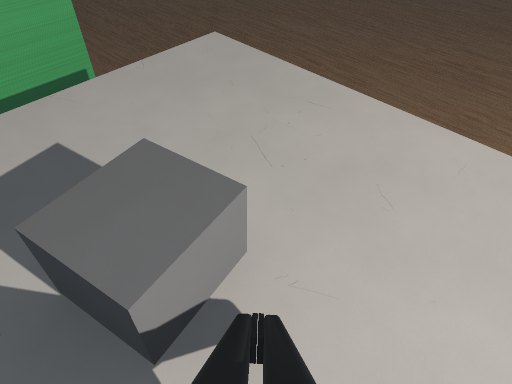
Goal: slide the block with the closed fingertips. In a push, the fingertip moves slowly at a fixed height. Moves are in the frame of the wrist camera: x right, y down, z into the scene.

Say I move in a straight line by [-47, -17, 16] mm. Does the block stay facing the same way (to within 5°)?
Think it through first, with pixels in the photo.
The push goes from [257, 325] to [146, 269].
In the photo, it goes mostly left.
The center of mass is at [148, 241]. Projected to the push's height, it's at [154, 260].
The push's line passes below the center of mass.
Pushing left, below the center of mass, turns it clockwise.
Answer: No

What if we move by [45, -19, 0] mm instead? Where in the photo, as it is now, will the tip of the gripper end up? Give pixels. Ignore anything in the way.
[376, 273]

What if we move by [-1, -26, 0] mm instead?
[254, 256]
